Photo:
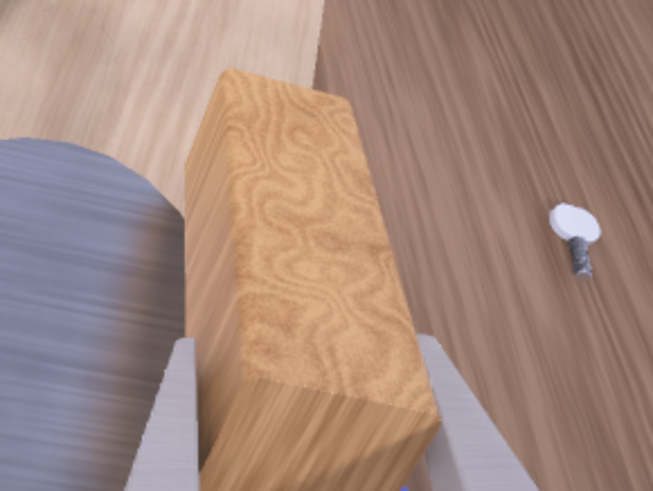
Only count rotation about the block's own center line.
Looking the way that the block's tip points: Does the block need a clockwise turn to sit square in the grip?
no

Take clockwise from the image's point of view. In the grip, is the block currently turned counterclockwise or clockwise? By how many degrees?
18° clockwise

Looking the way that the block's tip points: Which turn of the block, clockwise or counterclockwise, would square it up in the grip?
counterclockwise

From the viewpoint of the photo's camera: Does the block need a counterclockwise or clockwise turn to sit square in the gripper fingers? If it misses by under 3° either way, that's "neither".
counterclockwise
